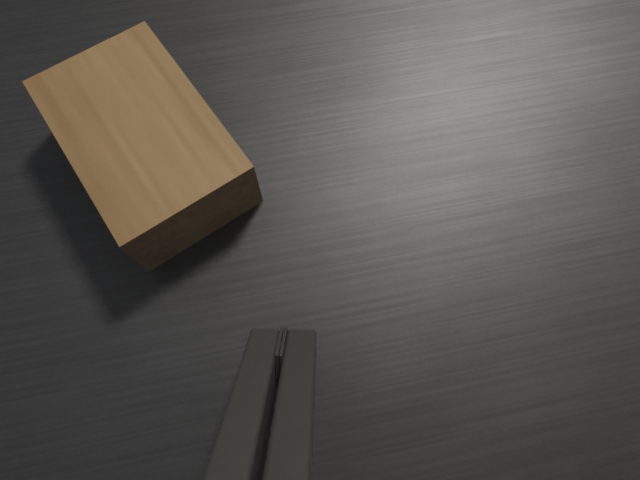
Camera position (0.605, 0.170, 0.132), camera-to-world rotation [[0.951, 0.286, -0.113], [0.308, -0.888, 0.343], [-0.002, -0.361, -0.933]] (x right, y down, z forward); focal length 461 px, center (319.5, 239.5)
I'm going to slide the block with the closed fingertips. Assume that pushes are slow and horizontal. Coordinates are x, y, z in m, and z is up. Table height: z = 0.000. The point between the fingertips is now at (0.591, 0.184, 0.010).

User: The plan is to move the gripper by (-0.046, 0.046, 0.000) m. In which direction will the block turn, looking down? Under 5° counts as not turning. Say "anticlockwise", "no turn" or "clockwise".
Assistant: anticlockwise

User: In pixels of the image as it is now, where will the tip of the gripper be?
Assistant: (191, 153)

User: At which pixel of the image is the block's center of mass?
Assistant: (146, 143)

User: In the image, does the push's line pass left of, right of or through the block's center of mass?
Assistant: Right of it
